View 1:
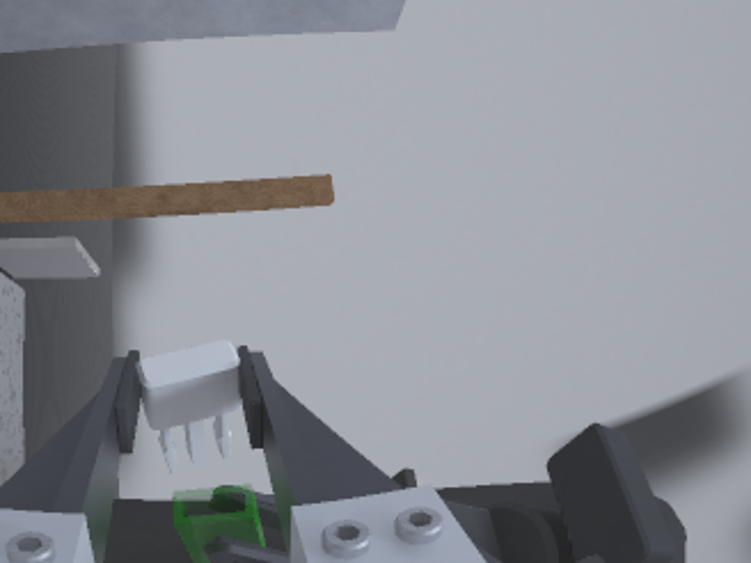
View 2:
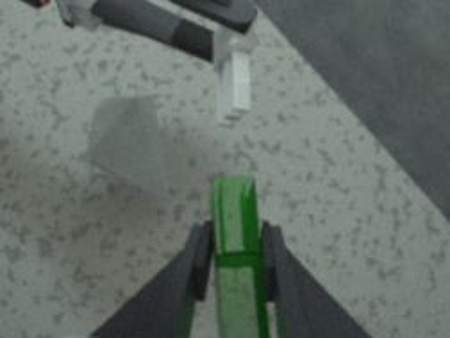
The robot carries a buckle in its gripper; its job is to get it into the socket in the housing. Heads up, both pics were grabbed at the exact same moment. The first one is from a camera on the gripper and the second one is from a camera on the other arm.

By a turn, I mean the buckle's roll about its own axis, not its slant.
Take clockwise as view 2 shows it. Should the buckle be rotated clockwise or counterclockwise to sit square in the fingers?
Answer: Counterclockwise

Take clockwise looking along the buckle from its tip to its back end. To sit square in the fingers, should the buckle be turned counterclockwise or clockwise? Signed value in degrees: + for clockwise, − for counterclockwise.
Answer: -15

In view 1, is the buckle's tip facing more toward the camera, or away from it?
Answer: Away

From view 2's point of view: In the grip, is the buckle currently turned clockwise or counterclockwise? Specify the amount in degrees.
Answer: 15° clockwise
